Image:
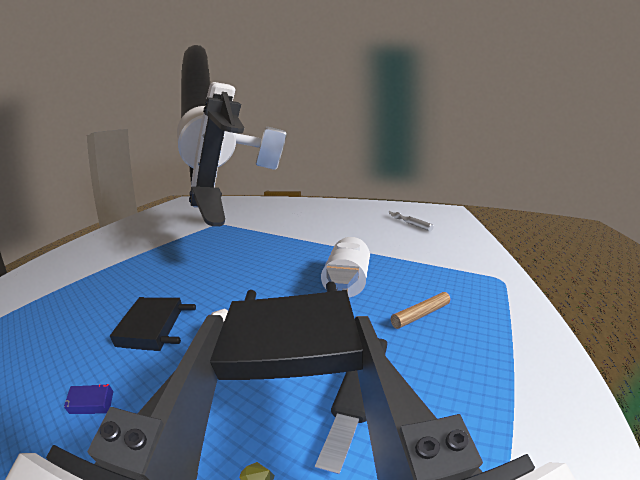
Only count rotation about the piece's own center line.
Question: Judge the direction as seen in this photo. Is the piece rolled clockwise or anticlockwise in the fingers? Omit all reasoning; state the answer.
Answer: anticlockwise
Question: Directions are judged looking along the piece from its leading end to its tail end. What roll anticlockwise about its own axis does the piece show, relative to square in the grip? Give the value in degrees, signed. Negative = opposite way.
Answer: -7
